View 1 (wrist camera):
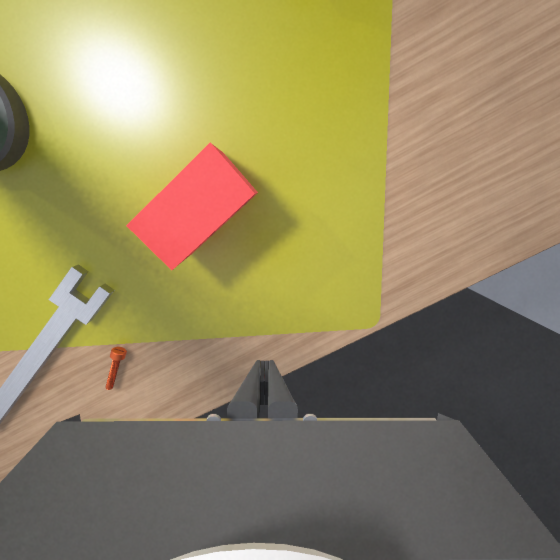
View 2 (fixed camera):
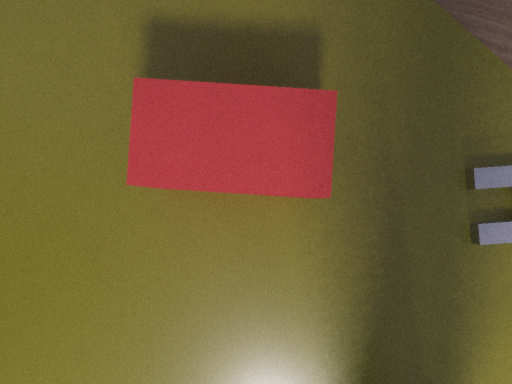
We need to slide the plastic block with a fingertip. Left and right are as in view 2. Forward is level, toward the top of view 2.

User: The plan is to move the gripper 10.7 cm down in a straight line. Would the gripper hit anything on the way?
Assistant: No.
